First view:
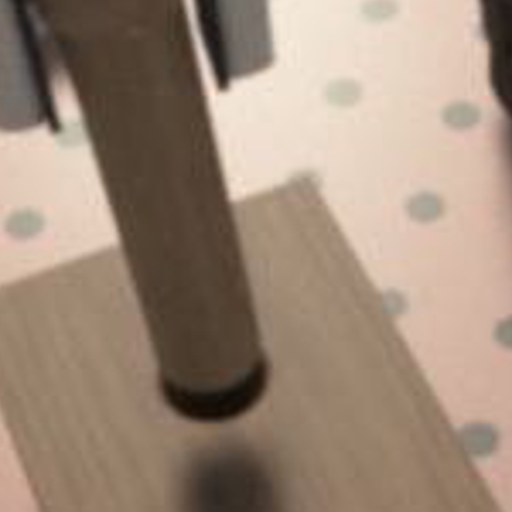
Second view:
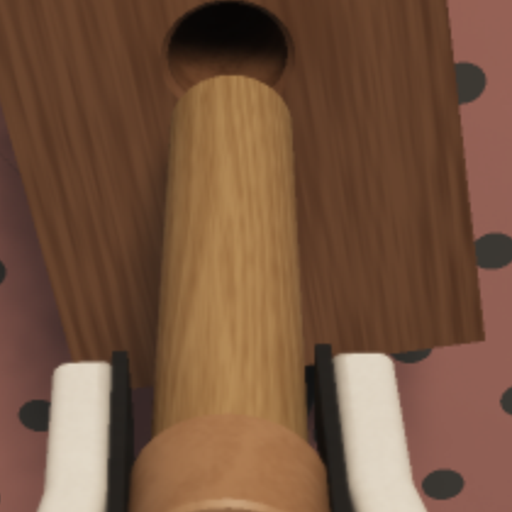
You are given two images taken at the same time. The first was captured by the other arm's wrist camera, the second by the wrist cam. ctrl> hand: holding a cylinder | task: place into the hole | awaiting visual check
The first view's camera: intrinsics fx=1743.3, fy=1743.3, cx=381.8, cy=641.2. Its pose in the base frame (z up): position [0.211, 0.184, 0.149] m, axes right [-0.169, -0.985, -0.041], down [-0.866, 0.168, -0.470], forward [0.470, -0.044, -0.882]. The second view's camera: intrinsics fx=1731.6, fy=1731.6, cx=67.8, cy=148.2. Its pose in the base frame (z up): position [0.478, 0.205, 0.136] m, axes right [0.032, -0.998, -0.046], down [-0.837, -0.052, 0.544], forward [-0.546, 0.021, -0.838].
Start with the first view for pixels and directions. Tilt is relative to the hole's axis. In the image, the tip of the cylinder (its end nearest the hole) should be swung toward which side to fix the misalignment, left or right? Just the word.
left

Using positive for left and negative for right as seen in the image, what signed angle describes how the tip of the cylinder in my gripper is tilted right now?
-2°

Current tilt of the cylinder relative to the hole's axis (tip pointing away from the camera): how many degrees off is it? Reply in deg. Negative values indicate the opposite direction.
-1

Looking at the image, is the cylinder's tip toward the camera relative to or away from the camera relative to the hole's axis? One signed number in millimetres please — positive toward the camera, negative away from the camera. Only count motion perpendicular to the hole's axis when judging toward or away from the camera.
3.4

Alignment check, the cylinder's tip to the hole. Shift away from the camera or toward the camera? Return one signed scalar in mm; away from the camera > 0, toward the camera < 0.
3.4

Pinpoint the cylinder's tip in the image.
(208, 348)

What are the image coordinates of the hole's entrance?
(213, 377)

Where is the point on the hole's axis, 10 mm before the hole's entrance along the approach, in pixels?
(204, 334)

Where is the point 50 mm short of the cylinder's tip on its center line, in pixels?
(136, 75)

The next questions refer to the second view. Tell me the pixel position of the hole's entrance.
(227, 58)

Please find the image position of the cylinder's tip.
(230, 128)

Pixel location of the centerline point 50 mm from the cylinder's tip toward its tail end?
(229, 393)

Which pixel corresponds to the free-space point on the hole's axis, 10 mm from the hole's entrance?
(230, 100)

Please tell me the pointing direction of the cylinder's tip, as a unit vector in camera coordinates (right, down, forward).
[0.08, -0.53, 0.84]

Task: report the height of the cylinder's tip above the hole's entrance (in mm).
11.0 mm

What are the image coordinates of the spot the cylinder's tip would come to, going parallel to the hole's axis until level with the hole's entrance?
(227, 82)

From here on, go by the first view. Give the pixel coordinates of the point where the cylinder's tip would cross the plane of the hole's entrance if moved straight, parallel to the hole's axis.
(218, 395)

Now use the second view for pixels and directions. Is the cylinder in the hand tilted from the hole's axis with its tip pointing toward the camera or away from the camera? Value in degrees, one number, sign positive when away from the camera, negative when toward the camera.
1
